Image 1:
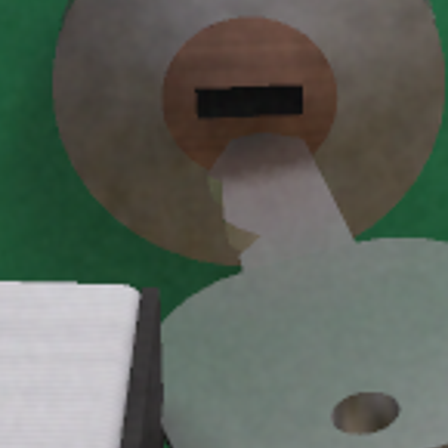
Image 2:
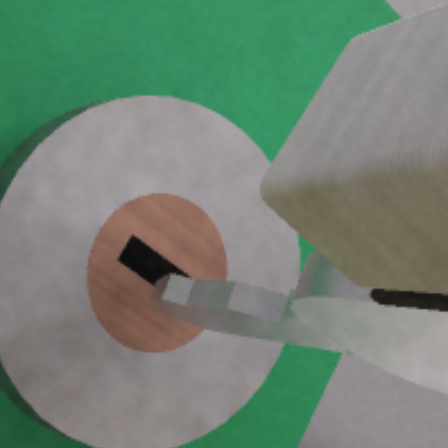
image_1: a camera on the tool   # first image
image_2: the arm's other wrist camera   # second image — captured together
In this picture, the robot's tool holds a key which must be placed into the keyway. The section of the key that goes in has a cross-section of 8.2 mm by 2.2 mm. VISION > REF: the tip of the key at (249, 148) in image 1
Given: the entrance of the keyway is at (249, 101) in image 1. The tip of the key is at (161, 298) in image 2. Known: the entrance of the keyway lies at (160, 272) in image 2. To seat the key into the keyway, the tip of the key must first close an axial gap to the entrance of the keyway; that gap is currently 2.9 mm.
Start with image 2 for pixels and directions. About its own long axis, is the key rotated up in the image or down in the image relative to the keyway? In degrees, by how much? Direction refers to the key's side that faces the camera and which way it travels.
8 degrees down
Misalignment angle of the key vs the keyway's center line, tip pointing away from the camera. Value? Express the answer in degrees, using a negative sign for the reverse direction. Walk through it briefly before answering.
If it were straight, the key would be seen about 31° from end-on
It's seen about 41° from end-on
Its tail end leans 41 - 31 = 10° away from the camera, so its tip points towards the camera
Answer: -10
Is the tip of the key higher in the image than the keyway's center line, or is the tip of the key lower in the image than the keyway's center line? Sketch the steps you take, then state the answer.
Tip at (161, 298), keyway at (160, 272)
Gap along the axis ≈ 2.9 mm
Pushed straight in, it lands at (144, 296)
Its miss has a component of 25.4 px down in the image
Scale that way ≈ 11.4 px/mm
Offset = 25.4 / 11.4 = 2.2 mm
Answer: lower
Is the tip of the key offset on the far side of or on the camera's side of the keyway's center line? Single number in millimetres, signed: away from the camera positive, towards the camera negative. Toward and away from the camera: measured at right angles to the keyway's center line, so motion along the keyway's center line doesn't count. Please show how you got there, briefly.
Image 2: tip at (161, 298), keyway at (160, 272)
Image 1: tip at (249, 148), keyway at (249, 101)
Let g be the gap along the axis, d the offset away from image 2's camera, and s the offset downward in image 2
s ≈ 2.2 mm
In image 2 it looks 0.3 mm out along the axis: 0.5 g + 0.86 d - 0.02 s = 0.3
In image 1 it looks 3.6 mm out along the axis: 0.46 g - 0.39 d + 0.8 s = 3.6
Solving: g = 2.9 mm, d = -1.3 mm
Answer: -1.3
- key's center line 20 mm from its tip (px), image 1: (300, 271)
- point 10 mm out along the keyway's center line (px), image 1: (251, 165)
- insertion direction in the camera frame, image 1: [-0.03, -0.69, 0.73]
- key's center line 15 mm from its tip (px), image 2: (290, 316)
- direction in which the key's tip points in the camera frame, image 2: [-0.78, -0.02, 0.62]
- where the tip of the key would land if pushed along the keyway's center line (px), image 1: (248, 130)
